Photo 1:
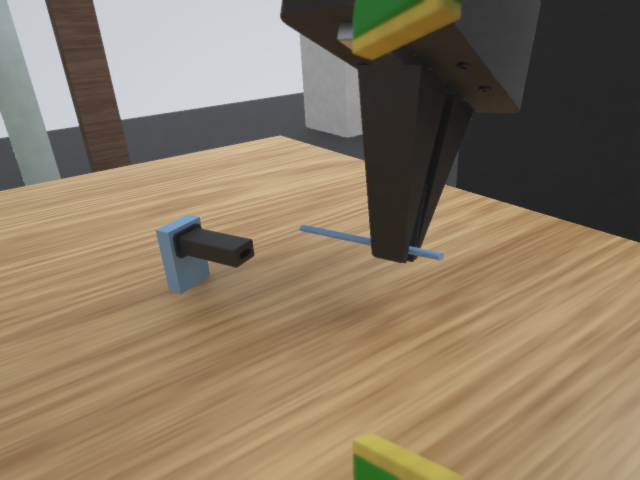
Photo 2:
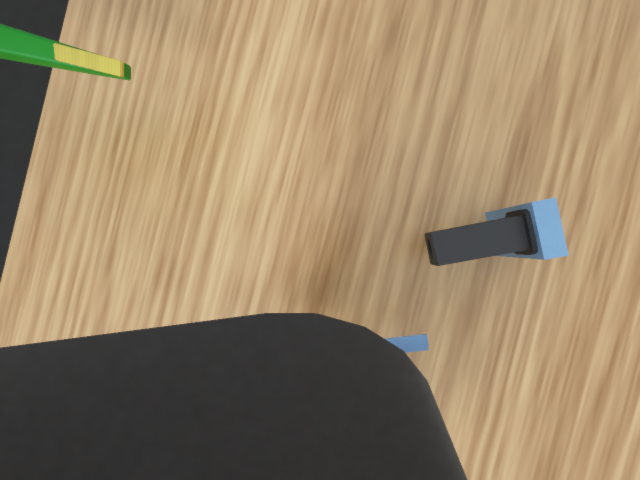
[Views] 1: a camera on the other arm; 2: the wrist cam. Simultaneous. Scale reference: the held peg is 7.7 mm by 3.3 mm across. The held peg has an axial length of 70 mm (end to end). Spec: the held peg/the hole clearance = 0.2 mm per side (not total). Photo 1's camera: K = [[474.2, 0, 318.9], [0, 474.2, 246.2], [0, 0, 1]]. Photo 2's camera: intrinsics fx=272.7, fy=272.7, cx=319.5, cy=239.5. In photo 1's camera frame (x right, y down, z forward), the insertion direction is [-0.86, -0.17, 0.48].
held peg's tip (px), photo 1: (303, 228)
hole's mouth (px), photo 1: (245, 253)
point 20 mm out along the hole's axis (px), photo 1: (282, 261)
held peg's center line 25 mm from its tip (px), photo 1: (347, 237)
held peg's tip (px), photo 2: (426, 342)
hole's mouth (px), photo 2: (430, 249)
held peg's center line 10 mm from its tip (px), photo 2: (401, 344)
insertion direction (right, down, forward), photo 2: [0.98, -0.19, -0.09]
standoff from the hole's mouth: 8.3 mm
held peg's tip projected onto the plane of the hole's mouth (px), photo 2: (448, 338)
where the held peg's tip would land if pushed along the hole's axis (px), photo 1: (289, 225)
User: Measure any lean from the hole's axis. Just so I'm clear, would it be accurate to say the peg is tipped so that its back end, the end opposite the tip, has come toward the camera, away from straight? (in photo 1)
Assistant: Yes
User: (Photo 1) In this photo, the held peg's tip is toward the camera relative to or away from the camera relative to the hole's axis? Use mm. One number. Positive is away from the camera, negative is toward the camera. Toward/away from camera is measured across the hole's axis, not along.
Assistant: 31.7
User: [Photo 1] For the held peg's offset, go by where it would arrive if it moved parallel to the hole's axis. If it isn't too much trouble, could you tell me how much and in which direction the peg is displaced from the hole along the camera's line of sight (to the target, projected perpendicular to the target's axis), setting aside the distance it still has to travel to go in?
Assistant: 31.7 mm away from the camera
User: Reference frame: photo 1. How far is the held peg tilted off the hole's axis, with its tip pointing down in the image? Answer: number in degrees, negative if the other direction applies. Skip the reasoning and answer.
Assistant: -1
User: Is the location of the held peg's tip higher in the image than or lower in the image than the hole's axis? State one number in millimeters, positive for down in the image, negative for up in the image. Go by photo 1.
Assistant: -17.2
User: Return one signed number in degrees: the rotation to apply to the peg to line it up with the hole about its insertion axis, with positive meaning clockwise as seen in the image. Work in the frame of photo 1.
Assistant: -22
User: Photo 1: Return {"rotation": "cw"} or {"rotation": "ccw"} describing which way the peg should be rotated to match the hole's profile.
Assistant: {"rotation": "ccw"}
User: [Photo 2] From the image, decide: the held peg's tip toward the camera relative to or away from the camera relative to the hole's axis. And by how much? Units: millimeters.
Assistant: away, 9.0 mm
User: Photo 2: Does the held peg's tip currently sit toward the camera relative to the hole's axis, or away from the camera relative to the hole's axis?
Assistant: away
